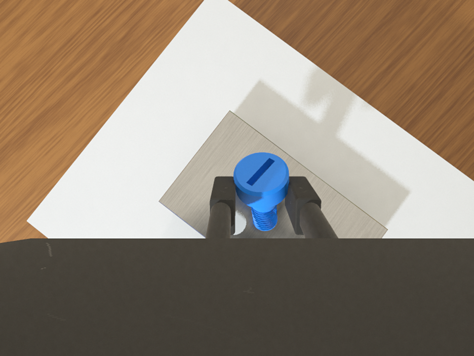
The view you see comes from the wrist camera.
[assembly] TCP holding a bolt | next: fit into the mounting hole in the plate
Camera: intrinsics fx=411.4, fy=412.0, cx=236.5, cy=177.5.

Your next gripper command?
Swing the bolt's tail end 6 deg to the right and 32 deg toward the bottom of the picture, pivoting on its tip. Move the bolt 15.2 mm to the left and 1.1 mm toward the bottom of the picture. Then push it straight in.

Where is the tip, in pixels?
(265, 220)

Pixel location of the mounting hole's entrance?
(233, 222)

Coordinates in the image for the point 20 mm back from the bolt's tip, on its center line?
(263, 197)

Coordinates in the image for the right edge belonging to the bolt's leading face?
(277, 220)

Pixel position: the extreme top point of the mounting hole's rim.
(233, 209)

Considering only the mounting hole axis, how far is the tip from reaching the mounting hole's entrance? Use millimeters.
Can't tell exactly from nearly end-on: probably 10 to 32 mm. A side view would settle it.

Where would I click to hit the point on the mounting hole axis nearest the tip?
(233, 222)

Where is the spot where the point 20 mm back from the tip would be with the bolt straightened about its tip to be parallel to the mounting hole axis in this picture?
(268, 221)

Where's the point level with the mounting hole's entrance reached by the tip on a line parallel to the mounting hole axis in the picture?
(263, 220)
